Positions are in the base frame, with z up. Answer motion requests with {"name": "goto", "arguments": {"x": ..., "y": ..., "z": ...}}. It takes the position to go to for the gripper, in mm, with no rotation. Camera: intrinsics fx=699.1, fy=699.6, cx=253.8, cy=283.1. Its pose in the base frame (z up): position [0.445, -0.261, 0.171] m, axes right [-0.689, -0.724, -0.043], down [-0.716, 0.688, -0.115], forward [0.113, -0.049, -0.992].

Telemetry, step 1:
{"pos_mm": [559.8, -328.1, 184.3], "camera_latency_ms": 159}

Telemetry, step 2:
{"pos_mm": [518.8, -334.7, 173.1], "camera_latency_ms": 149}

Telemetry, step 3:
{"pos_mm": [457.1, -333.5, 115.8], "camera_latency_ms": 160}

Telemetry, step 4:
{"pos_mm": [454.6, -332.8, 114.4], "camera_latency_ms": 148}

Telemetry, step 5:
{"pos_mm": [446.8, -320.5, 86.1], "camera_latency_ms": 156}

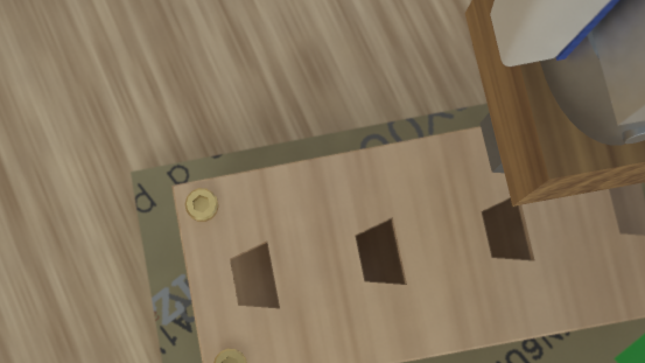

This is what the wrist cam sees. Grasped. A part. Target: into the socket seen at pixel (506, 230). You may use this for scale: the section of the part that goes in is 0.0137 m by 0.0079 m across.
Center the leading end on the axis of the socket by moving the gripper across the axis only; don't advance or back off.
{"name": "goto", "arguments": {"x": 434.6, "y": -314.2, "z": 86.1}}
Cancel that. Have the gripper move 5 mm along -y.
{"name": "goto", "arguments": {"x": 446.8, "y": -325.5, "z": 86.1}}
